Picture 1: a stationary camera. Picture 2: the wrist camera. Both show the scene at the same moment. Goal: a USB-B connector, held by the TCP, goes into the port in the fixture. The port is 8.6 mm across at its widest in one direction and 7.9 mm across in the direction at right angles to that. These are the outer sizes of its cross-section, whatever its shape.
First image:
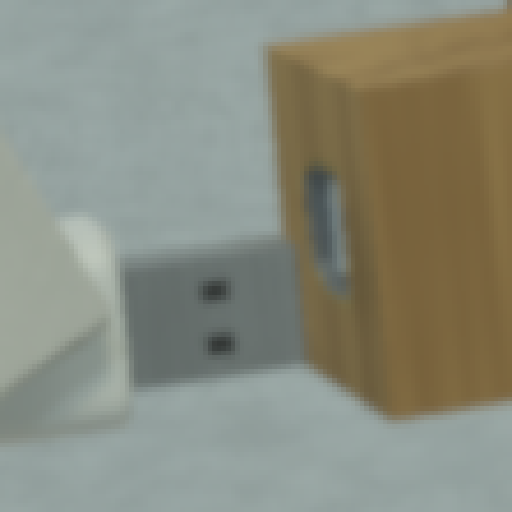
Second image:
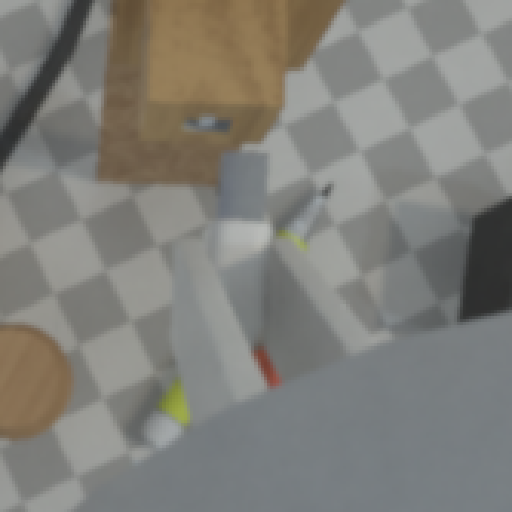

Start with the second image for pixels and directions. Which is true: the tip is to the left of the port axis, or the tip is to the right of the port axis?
Right
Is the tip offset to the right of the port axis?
Yes
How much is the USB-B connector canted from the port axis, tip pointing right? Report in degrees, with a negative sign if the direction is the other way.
+4
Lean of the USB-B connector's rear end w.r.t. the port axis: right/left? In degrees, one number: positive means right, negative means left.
-4
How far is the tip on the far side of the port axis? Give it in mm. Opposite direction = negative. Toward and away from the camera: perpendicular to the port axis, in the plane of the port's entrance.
+3.4
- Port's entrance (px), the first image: (326, 228)
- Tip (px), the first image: (290, 294)
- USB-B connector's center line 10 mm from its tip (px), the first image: (141, 316)
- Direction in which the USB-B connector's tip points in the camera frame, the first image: [0.98, -0.14, 0.14]
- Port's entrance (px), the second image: (207, 124)
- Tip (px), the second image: (243, 157)
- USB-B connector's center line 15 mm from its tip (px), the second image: (235, 245)
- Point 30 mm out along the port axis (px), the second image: (204, 303)
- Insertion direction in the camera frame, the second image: [0.03, -0.99, 0.13]
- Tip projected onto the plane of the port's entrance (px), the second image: (243, 130)
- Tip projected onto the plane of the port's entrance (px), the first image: (359, 283)
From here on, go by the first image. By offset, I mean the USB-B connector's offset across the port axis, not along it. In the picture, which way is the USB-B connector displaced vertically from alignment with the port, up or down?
Down
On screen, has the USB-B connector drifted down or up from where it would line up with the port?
Down
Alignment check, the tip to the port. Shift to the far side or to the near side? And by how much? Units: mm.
Far side, 5.6 mm
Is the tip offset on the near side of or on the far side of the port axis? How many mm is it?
Near side, 5.6 mm
